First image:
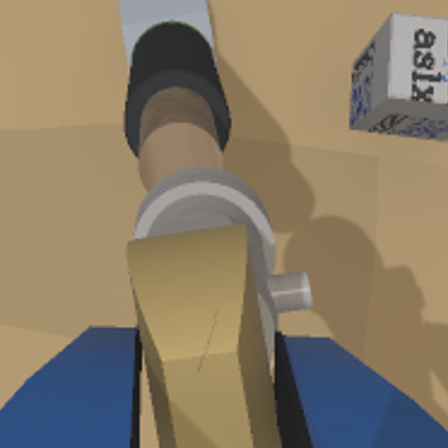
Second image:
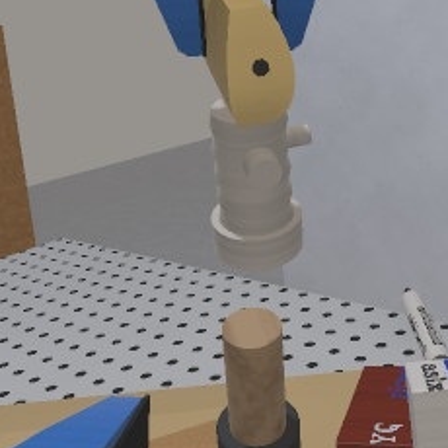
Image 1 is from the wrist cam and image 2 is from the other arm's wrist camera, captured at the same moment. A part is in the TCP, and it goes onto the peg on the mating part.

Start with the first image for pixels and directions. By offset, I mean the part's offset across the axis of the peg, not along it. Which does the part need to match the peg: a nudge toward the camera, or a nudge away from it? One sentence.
It needs a nudge toward the camera.
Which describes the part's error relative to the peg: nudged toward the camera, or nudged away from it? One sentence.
It's nudged away from the camera.
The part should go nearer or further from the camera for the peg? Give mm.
Nearer, 3.5 mm.
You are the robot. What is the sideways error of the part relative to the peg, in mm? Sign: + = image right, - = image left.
+2.5 mm
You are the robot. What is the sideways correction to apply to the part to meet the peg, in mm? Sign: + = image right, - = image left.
-2.5 mm
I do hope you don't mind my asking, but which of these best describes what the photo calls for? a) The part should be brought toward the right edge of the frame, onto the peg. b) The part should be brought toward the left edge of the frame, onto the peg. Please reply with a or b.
b
